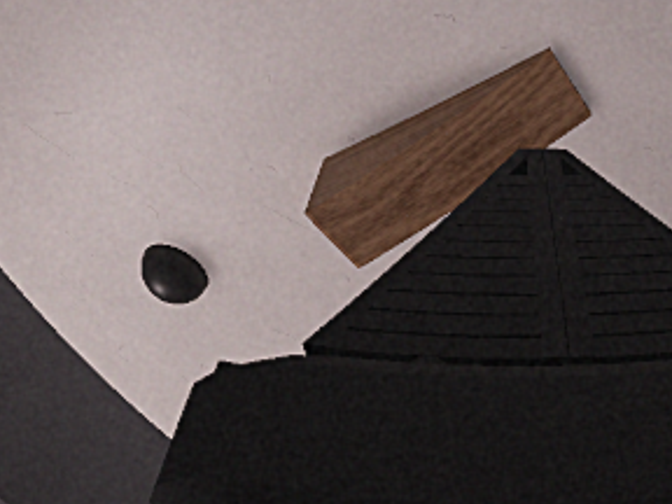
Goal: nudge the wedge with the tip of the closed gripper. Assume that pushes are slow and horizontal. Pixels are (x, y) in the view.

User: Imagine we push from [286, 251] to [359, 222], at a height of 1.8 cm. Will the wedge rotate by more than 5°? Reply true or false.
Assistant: false
